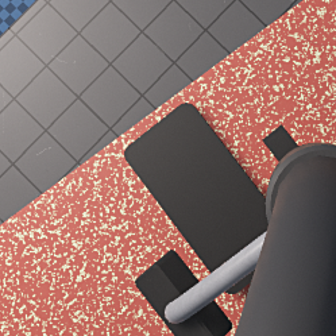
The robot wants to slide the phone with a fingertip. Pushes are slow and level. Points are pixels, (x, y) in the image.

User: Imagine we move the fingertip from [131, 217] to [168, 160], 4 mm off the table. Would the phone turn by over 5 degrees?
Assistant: Yes.
